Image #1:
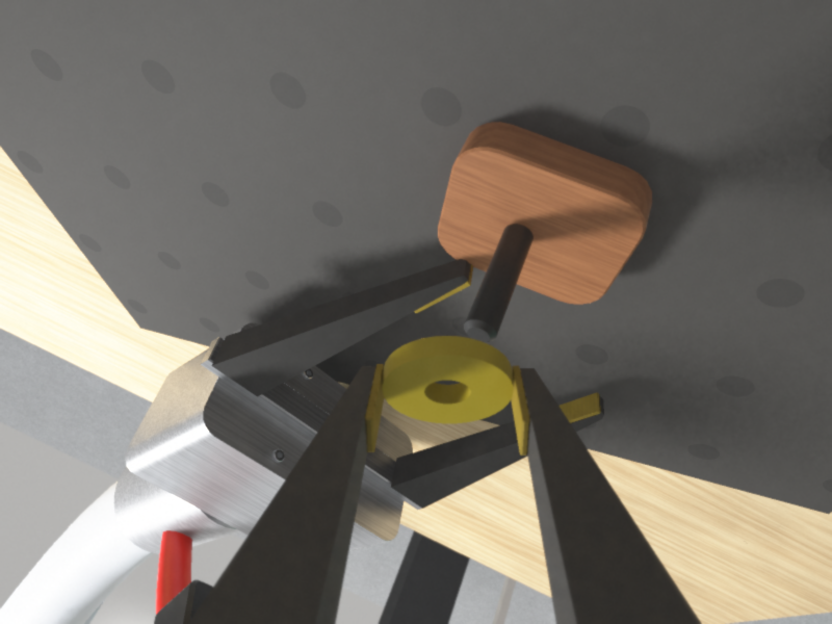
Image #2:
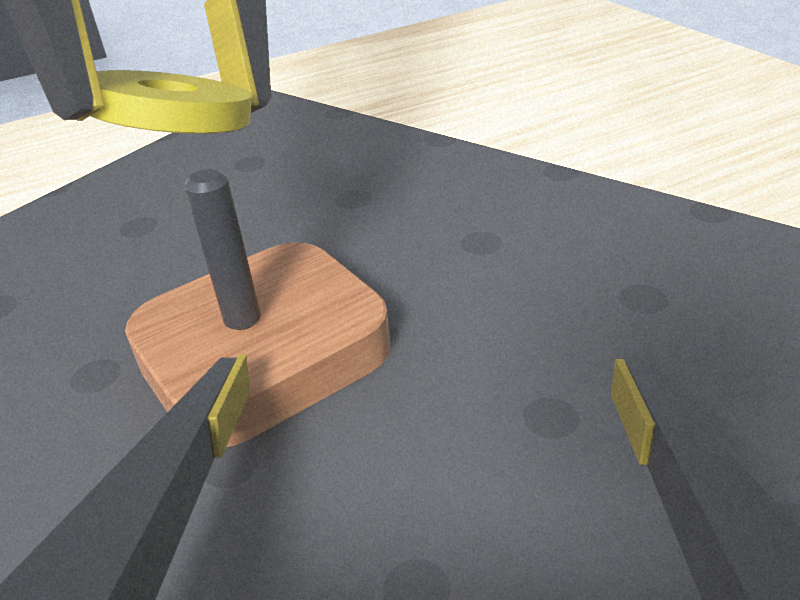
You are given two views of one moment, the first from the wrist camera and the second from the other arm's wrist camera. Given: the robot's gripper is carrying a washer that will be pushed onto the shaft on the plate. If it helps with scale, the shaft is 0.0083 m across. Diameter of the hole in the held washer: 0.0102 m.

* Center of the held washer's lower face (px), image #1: (447, 372)
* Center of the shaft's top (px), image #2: (204, 175)
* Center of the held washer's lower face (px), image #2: (167, 114)
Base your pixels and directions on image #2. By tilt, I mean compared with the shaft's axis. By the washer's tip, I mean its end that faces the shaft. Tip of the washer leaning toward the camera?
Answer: Yes
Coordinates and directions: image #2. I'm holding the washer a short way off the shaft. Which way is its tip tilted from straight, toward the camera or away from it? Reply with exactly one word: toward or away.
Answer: toward
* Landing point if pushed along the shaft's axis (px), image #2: (186, 180)
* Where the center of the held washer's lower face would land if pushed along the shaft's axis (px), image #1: (466, 328)
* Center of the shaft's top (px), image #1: (478, 335)
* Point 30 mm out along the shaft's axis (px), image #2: (161, 14)
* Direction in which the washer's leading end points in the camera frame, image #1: [0.03, -0.79, 0.62]
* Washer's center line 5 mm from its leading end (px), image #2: (168, 86)
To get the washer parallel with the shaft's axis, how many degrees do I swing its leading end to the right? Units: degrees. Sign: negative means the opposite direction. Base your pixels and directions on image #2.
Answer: 16
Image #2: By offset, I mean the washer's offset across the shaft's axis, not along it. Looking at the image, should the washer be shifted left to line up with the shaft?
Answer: No
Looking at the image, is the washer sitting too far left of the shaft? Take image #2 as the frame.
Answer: Yes
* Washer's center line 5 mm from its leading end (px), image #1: (447, 391)
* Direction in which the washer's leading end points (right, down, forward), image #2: [-0.14, 0.91, 0.39]
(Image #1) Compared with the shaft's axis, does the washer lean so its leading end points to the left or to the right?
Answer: Left
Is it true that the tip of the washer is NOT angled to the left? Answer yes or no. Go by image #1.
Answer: no
